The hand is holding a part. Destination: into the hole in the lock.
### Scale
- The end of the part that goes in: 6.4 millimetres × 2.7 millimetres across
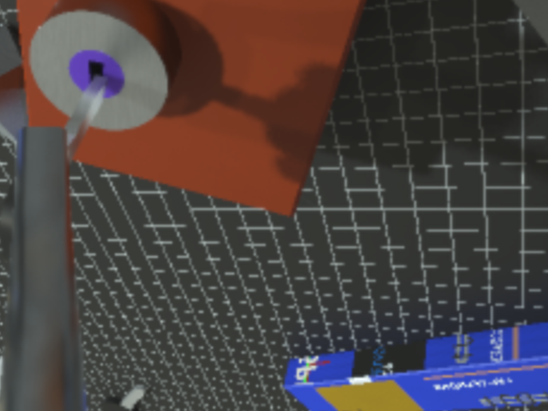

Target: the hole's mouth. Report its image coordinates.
(96,74)

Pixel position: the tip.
(101,80)

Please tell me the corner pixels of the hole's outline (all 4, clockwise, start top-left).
(89,59), (103,62), (103,88), (89,85)

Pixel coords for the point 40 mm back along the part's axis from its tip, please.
(24,221)

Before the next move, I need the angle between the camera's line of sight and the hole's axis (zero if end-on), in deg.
43 deg

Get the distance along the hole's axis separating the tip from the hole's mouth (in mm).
1.2 mm

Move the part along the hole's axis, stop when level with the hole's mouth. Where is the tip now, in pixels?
(103,76)

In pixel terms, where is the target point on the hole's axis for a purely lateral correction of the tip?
(94,78)

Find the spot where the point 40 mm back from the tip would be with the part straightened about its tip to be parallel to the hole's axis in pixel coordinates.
(23,221)
